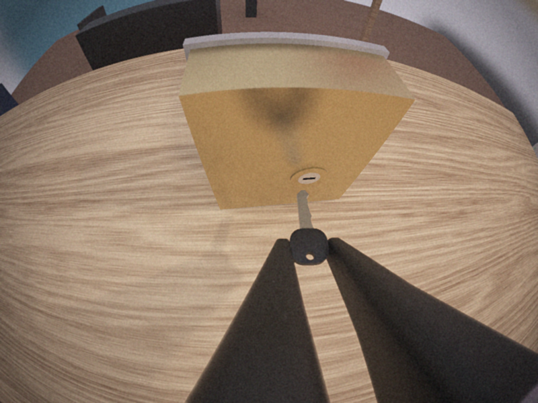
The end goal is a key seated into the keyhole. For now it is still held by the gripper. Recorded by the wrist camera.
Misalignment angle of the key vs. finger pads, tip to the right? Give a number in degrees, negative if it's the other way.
0
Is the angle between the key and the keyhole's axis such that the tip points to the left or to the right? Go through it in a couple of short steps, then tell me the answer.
Tip at [302, 191]
30 mm back along its center line: [308, 238]
If it were straight, that would be at [312, 242]
The difference has a component of 2.9 px to the left
At about 1.94 px/mm, that's 2.9 / 1.94 = 1.5 mm
Its rear end leans asin(1.5 / 30) = 3° that way, so its tip points to the right
Final answer: right
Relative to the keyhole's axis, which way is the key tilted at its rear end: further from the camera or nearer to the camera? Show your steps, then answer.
If it were straight, the key would be seen about 67° from end-on
It's seen about 51° from end-on
Its rear end leans 67 - 51 = 16° nearer to the camera, so its tip points further from the camera
Final answer: nearer
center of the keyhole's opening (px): [309, 178]
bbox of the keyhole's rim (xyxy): [302, 177, 316, 180]
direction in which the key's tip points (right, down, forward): [0.00, -0.80, 0.60]
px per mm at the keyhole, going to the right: 1.7
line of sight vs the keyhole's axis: 64 degrees
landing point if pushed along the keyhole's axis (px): [300, 179]
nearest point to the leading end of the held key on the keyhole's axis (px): [311, 190]
